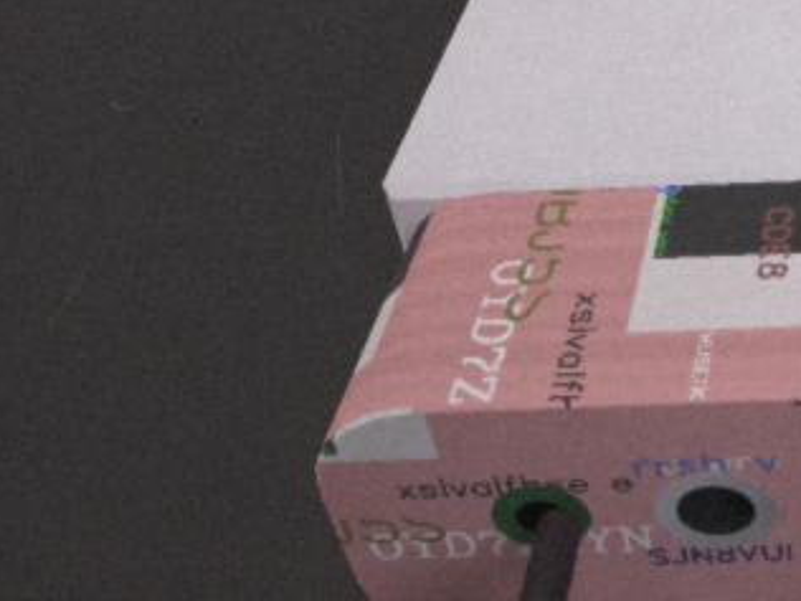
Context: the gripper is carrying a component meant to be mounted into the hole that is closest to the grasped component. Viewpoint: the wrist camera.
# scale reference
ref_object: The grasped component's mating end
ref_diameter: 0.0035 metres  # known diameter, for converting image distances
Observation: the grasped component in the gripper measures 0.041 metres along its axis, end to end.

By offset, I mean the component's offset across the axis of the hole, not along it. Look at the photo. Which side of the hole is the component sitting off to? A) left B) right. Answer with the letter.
B
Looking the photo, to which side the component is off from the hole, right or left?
Right
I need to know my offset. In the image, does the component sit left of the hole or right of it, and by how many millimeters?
Right of it, 1.6 mm
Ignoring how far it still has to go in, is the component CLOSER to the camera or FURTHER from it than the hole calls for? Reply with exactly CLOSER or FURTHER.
CLOSER
